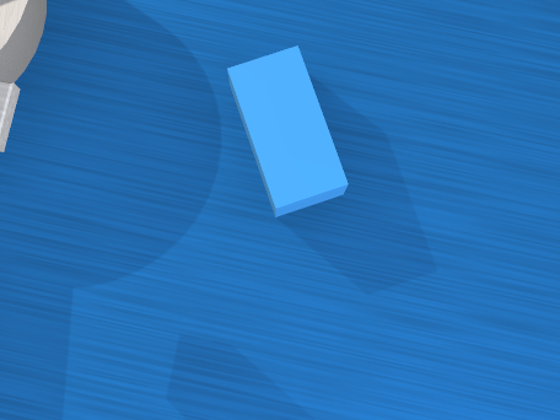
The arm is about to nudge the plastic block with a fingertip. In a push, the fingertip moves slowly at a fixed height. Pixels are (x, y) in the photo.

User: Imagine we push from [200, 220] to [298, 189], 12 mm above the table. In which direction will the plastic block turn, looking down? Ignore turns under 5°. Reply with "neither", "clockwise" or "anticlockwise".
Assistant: anticlockwise
